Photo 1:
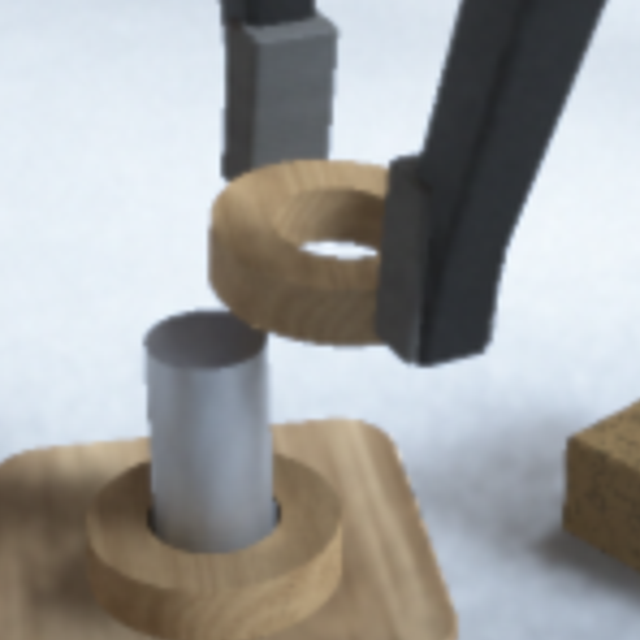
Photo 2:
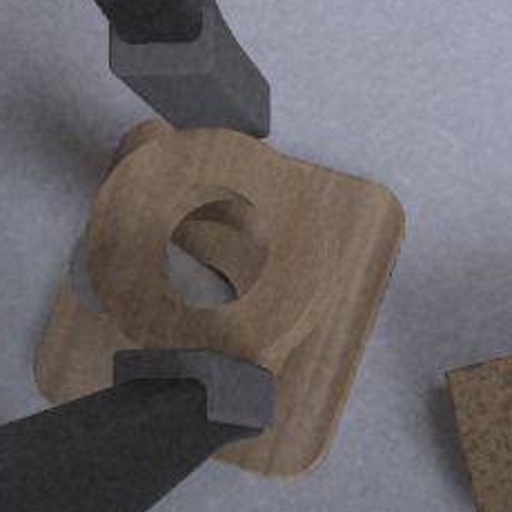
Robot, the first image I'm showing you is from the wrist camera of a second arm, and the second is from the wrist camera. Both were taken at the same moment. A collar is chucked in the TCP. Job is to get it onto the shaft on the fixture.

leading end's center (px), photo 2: x=225, y=259
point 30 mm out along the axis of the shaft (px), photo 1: x=196, y=125

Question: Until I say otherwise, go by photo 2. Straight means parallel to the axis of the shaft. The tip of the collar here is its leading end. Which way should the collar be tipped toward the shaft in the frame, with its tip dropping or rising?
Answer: dropping

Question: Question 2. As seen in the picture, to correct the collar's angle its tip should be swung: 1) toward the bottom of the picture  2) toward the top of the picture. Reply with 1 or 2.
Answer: 1

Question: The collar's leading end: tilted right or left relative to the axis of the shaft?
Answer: left

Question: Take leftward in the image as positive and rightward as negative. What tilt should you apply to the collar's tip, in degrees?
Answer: -3°
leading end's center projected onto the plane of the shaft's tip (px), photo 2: x=236, y=267
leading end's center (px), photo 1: x=336, y=277
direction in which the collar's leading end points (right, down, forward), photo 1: [-0.09, 0.87, 0.48]

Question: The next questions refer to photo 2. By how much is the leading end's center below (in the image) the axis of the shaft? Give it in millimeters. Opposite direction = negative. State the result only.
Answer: 0.5
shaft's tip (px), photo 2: x=118, y=266
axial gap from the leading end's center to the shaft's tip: 4.3 mm
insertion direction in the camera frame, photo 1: [0.00, 0.90, 0.43]
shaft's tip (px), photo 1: x=206, y=338
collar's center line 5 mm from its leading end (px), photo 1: x=339, y=244
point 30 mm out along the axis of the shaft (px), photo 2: x=1, y=194
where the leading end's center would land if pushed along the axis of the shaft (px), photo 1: x=337, y=306

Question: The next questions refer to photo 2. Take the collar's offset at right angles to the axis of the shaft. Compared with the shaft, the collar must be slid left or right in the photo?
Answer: Left

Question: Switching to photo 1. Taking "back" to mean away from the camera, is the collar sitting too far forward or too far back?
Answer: too far back

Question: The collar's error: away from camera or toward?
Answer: Away from the camera.
